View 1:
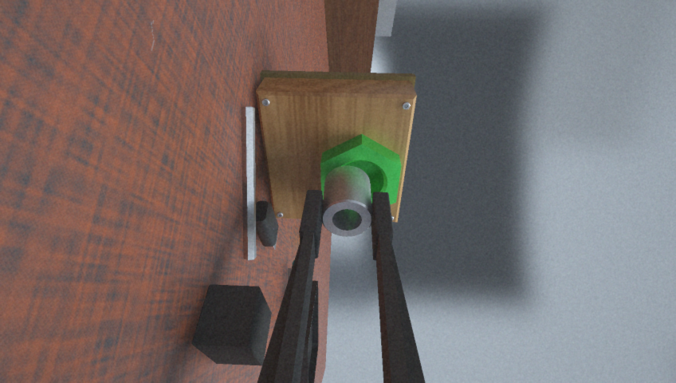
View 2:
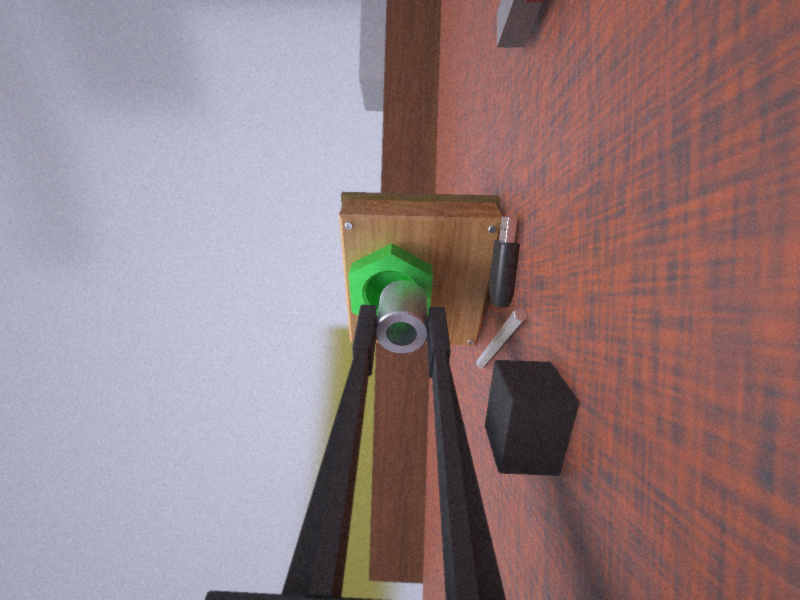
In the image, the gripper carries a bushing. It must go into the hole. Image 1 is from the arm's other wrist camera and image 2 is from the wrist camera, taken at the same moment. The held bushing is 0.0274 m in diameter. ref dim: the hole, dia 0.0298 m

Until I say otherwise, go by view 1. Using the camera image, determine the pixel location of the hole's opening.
(359, 183)

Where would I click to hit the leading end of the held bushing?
(347, 184)

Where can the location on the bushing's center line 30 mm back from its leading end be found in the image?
(347, 219)

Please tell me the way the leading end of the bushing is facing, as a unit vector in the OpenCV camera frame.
[0.02, -0.63, 0.78]

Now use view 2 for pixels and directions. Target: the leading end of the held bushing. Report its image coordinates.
(403, 300)

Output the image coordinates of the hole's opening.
(390, 295)

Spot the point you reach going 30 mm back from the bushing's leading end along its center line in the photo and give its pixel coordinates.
(401, 333)

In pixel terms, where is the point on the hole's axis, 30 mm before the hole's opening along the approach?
(387, 328)

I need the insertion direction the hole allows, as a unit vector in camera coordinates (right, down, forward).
[0.04, -0.59, 0.80]

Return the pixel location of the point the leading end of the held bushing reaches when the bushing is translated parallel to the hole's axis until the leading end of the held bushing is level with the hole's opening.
(403, 297)

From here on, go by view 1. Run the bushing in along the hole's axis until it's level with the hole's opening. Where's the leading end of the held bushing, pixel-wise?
(347, 181)

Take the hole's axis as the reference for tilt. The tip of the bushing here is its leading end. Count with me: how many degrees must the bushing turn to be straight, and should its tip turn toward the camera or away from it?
2 degrees, away from the camera.

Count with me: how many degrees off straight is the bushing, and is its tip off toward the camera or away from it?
2 degrees, toward the camera.

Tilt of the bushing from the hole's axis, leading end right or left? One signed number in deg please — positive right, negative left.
-1

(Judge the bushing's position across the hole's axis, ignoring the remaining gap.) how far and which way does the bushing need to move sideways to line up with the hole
8 mm right

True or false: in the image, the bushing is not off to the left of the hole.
False
